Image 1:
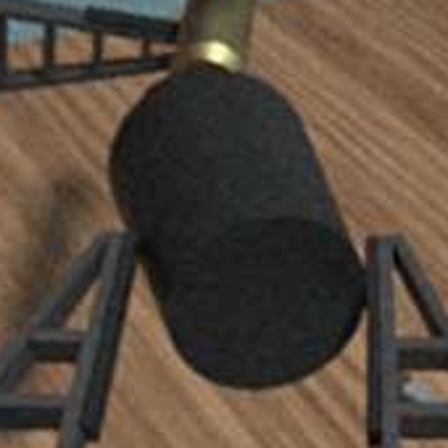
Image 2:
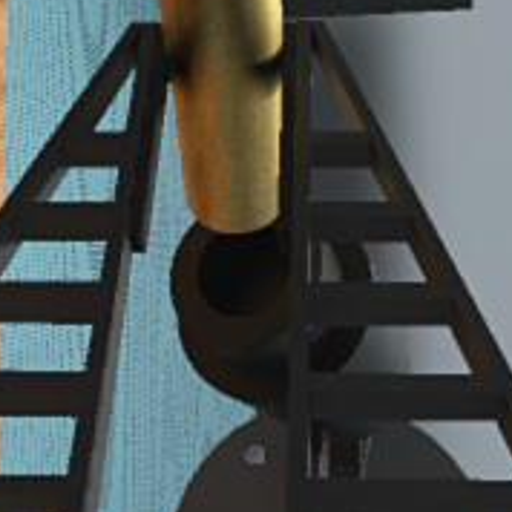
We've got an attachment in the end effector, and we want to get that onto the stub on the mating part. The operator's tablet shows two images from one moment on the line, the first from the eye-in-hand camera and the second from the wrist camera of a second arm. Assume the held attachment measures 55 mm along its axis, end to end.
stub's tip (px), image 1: [207, 81]
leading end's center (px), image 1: [197, 134]
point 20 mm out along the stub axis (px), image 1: [194, 151]
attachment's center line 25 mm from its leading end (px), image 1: [224, 200]
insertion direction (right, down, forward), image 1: [0.04, -0.69, 0.72]
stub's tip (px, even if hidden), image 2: [237, 201]
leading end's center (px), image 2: [243, 267]
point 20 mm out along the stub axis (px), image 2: [244, 284]
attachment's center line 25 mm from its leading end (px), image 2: [295, 321]
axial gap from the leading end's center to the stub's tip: 15.6 mm
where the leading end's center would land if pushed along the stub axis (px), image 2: [238, 201]
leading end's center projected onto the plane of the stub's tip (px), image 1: [207, 81]
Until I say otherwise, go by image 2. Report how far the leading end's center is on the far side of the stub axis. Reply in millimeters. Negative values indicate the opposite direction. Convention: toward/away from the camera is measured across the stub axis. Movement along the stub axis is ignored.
0.0
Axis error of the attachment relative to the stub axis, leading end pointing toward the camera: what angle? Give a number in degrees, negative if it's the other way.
12
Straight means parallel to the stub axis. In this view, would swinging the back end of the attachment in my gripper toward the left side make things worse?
No
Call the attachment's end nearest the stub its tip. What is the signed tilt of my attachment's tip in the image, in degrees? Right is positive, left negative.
-18°
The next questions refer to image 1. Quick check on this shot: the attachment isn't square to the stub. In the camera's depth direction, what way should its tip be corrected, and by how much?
Toward the camera, 17°
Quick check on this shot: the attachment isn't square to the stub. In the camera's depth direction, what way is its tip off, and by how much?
Away from the camera, 17°
